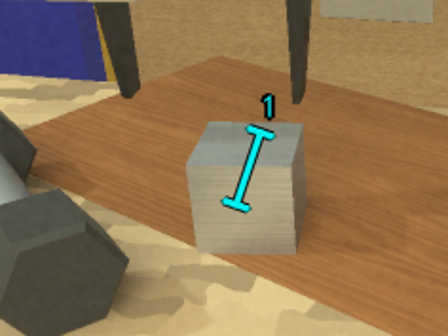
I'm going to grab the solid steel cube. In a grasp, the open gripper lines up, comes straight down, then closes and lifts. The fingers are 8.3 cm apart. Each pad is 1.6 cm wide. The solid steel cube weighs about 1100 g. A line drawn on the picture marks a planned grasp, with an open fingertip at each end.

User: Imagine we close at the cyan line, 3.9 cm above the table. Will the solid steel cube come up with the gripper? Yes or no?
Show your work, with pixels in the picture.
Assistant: Open fingertips: (236, 204) and (260, 132)
Way in: clear.
The fingers overlap it by 1.3 cm from their tips.
Width at the pads: 5.2 cm
Once gripped, the pads press on it head-on.
Weight: about 1100 g
Center of mass: (251, 186), 0.1 cm horizontally from the middle of where it's gripped
The pads can hold that.
Answer: Yes
